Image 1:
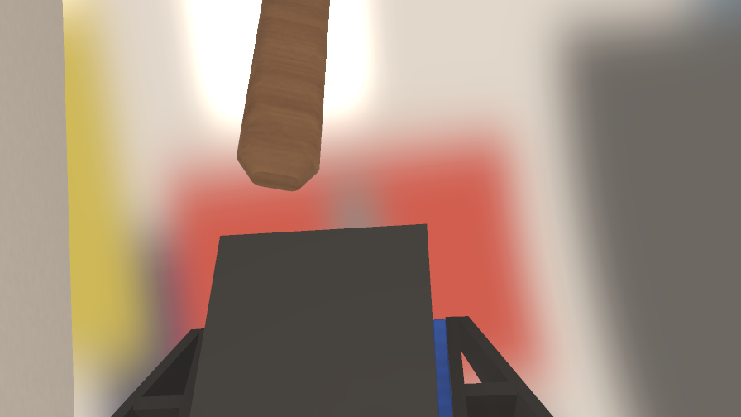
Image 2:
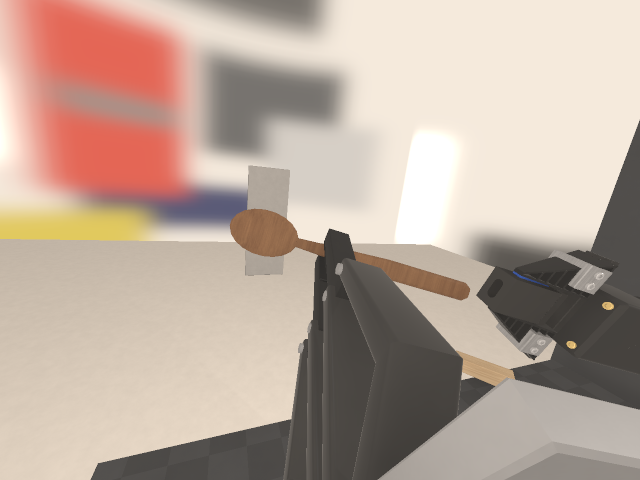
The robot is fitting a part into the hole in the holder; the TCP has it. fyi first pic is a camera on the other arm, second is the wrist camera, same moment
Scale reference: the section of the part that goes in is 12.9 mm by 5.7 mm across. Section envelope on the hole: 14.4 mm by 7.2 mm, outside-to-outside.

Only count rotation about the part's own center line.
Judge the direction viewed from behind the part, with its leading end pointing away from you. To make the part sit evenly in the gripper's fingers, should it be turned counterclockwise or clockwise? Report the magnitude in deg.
Clockwise, 29°
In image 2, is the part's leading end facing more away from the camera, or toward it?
Away
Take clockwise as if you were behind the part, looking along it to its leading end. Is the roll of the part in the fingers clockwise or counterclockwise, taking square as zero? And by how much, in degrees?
Counterclockwise, 29°
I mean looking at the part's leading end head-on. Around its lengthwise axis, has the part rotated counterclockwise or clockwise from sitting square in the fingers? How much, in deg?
Clockwise, 29°
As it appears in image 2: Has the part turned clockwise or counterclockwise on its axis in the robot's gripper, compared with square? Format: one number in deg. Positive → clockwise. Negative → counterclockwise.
-29
